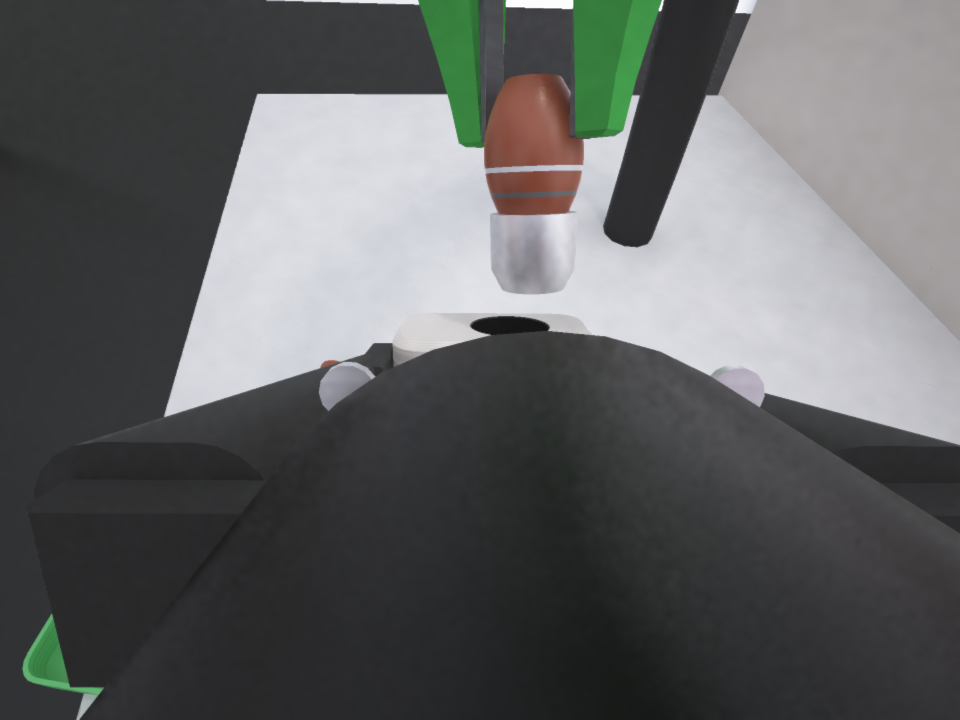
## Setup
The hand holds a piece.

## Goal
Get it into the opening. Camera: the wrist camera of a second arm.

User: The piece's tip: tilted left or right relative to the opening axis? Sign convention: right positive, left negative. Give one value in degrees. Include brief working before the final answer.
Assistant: Tip at (532, 288)
30 mm back along its center line: (533, 143)
If it were straight, that would be at (539, 143)
The difference has a component of 5.9 px left
At about 4.88 px/mm, that's 5.9 / 4.88 = 1.2 mm
Its rear end leans asin(1.2 / 30) = 2° that way, so its tip points right
Final answer: 2

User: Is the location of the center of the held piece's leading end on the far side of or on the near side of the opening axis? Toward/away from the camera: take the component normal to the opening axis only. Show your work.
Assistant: Tip at (532, 288), opening at (509, 325)
Gap along the axis ≈ 11.1 mm
Pushed straight in, it lands at (530, 335)
Its miss has a component of 9.0 px to the near side
Scale that way ≈ 1.11 px/mm
Offset = 9.0 / 1.11 = 8.1 mm
Final answer: Near side

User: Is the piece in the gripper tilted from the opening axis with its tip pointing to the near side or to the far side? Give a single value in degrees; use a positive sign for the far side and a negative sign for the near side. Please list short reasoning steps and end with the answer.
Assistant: If it were straight, the piece would be seen about 79° from end-on
It's seen about 79° from end-on
Its rear end leans 79 - 79 = 0°
Final answer: 0
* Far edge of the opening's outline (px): (510, 316)
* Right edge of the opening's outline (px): (548, 326)
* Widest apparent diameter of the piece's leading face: 62 px
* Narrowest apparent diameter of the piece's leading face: 12 px
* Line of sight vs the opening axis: 75°
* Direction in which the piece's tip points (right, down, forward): [0.03, 0.94, 0.33]
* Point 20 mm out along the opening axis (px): (512, 243)
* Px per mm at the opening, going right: 4.0
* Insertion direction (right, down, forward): [-0.01, 0.94, 0.33]
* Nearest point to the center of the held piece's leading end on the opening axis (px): (511, 281)
